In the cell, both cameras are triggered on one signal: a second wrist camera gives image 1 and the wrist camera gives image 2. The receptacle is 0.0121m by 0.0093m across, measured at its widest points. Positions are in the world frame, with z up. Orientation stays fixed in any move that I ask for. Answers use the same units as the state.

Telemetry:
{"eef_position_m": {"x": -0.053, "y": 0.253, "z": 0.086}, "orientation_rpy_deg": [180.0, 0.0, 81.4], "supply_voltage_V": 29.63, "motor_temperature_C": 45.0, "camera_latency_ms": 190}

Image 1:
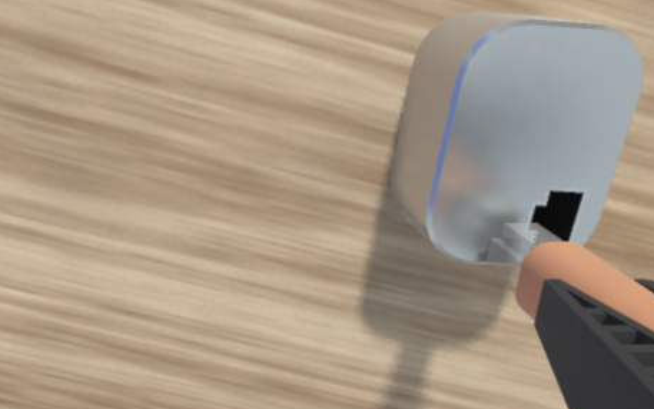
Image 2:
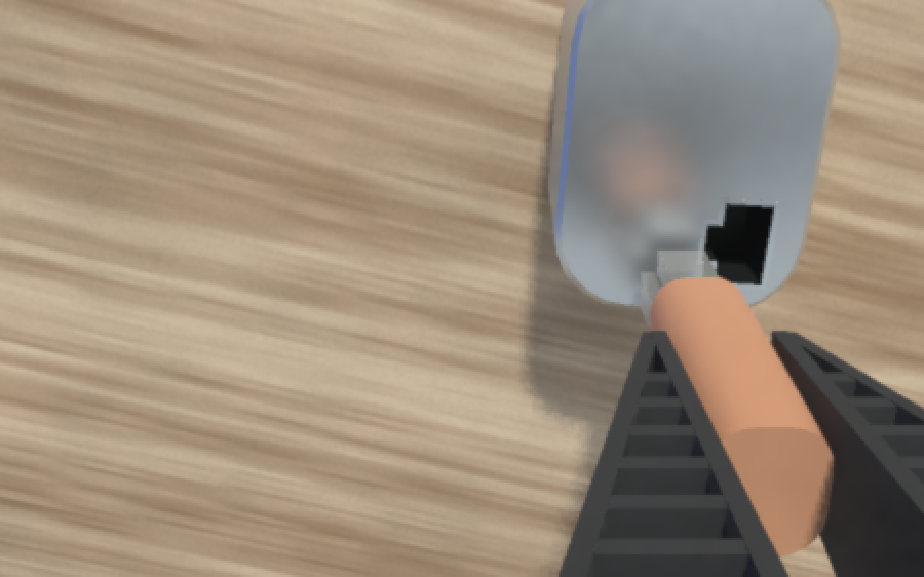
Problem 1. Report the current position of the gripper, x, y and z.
{"x": -0.053, "y": 0.253, "z": 0.086}
